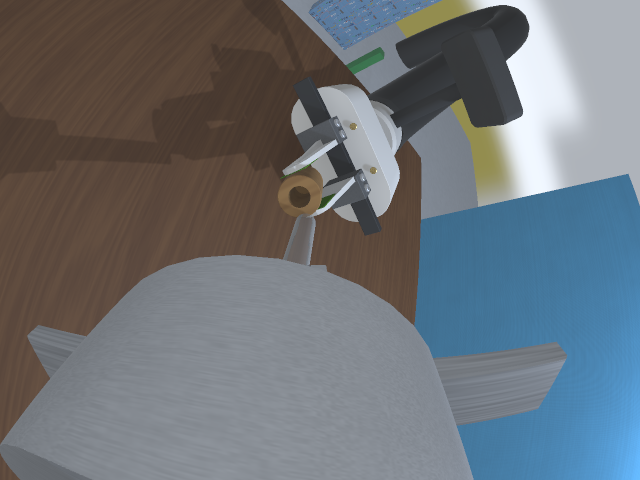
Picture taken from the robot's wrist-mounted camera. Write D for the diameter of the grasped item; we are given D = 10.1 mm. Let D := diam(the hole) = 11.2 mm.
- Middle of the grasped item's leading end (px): x=305, y=223
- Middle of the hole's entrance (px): x=299, y=197
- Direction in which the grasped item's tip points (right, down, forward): [0.04, -0.37, 0.93]
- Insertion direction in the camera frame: [0.04, -0.37, 0.93]
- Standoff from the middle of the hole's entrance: 2 mm
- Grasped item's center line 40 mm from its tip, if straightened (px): x=297, y=256
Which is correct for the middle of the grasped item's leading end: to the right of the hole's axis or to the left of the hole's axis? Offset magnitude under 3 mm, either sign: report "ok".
Right
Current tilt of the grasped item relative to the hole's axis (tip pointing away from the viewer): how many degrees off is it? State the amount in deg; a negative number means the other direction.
0
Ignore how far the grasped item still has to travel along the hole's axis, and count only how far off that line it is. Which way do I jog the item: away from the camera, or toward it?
toward
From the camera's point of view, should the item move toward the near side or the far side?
Toward the near side.
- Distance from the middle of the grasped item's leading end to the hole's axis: 13 mm
